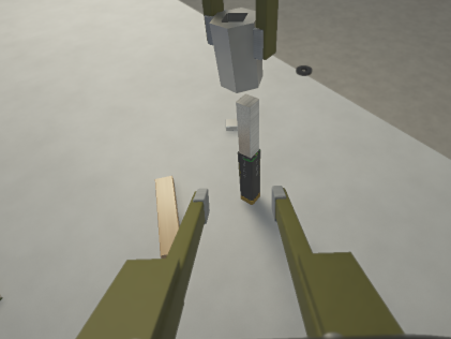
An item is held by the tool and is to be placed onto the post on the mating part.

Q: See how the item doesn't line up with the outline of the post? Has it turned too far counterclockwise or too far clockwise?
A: counterclockwise
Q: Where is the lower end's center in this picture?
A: [242, 81]
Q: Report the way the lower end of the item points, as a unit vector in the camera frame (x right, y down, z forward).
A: [0.10, 0.65, 0.75]
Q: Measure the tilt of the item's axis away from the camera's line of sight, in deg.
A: 60°
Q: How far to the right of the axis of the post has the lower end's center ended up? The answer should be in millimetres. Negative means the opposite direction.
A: -3
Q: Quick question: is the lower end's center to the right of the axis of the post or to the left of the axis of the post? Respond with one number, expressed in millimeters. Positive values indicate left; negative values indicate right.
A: 3
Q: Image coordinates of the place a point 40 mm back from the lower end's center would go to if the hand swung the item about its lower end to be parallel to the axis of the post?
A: [239, 17]
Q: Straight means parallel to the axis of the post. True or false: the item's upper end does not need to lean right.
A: false
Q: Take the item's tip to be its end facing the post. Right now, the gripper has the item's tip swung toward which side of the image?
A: Right
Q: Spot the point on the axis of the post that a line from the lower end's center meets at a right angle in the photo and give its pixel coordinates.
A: [246, 80]
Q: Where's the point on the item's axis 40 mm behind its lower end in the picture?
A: [234, 17]
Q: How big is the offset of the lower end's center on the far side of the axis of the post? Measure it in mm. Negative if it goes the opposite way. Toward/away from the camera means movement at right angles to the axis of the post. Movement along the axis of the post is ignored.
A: -1
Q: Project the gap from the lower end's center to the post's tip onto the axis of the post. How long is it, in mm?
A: 16 mm
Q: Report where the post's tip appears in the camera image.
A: [247, 100]
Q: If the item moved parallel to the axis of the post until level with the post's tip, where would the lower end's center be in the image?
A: [242, 101]
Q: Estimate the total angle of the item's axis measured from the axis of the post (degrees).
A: 4°
